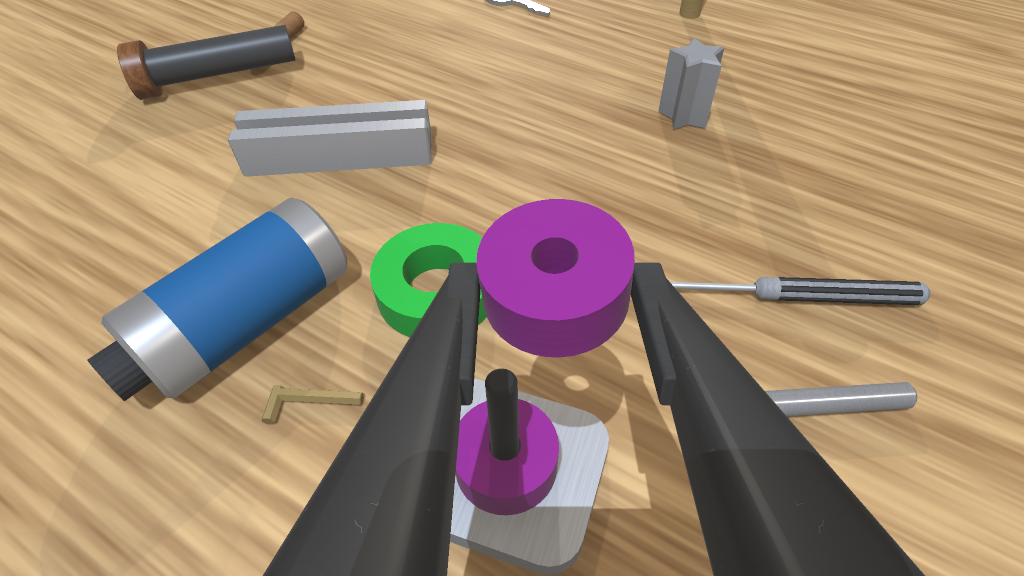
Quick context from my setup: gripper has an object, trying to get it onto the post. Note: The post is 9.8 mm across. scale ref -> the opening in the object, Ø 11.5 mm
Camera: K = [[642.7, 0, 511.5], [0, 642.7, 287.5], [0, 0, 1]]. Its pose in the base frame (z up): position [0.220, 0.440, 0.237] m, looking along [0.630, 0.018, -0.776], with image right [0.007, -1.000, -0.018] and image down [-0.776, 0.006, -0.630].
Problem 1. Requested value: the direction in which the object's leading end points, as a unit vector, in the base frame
[0.03, -0.05, -1.00]
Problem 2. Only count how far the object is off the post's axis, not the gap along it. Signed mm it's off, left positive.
-15.3 mm
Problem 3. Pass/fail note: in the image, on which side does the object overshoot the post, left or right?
Right
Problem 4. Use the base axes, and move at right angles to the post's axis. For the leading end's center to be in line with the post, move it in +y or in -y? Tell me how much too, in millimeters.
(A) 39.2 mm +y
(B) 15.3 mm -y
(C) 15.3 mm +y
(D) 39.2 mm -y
C
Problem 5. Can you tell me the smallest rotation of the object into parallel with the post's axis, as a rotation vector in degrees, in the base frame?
[3, 2, 0]
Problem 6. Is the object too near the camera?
No
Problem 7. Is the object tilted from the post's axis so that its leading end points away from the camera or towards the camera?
away
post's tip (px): (501,380)
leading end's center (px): (555,295)
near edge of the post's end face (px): (500,391)
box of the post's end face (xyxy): [488, 369, 513, 391]
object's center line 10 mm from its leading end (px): (555,271)
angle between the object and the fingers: 72°
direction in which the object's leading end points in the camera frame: [0.07, 0.60, 0.79]
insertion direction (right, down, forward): [0.02, 0.63, 0.78]
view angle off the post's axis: 31°
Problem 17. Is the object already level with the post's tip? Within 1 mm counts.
no
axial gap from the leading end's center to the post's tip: 34.7 mm
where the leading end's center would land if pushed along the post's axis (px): (551,366)
